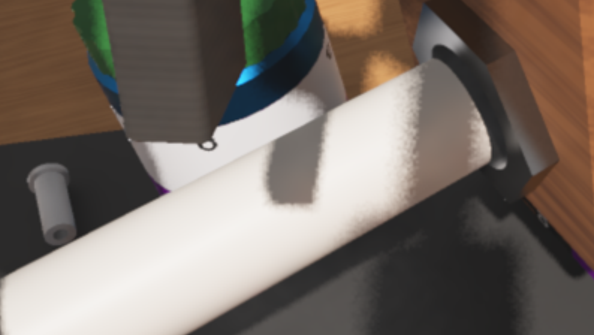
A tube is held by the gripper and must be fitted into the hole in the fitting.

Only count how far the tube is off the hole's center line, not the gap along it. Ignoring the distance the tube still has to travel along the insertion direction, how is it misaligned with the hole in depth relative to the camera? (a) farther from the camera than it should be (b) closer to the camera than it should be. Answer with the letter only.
b
